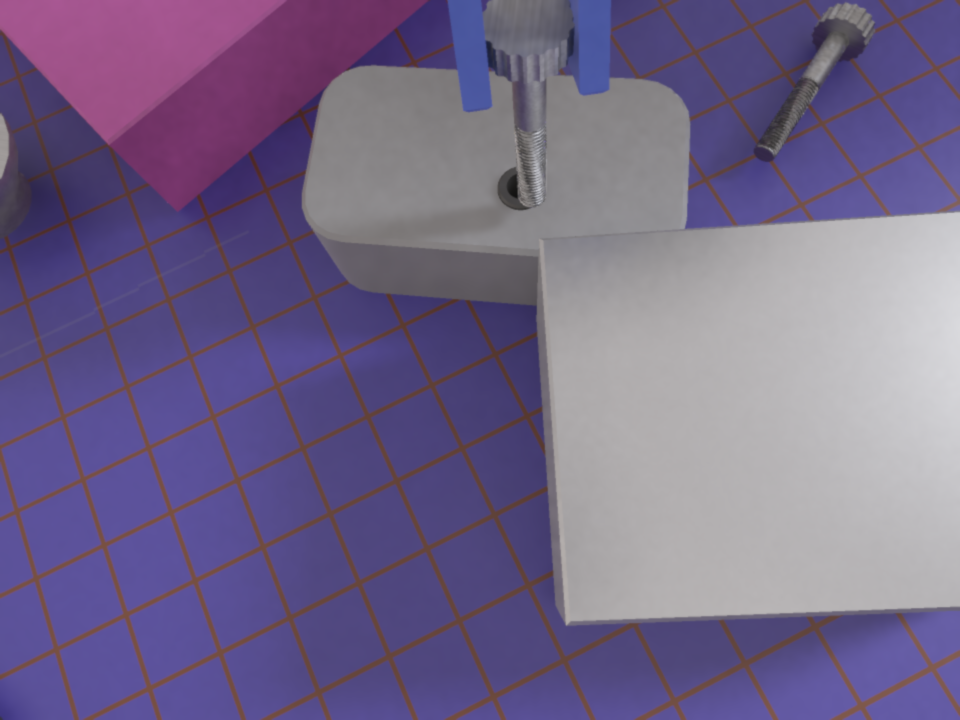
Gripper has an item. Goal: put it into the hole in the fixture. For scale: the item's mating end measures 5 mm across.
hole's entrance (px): [521, 186]
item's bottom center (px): [532, 196]
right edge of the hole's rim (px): [535, 185]
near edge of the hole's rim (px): [521, 199]
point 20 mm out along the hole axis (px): [519, 121]
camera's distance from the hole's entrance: 13.4 cm
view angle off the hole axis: 29°
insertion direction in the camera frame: [0.07, 0.26, 0.96]
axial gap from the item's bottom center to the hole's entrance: 3.9 mm
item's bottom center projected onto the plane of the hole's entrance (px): [532, 206]

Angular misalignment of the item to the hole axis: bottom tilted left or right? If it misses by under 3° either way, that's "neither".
neither

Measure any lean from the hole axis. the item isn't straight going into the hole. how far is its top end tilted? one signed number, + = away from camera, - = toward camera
+6°

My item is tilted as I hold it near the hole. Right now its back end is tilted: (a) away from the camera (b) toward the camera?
a

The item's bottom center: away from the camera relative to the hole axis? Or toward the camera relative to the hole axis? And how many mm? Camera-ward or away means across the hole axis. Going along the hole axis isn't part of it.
4.2 mm toward

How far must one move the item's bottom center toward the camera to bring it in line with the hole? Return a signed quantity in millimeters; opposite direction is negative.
-4.2
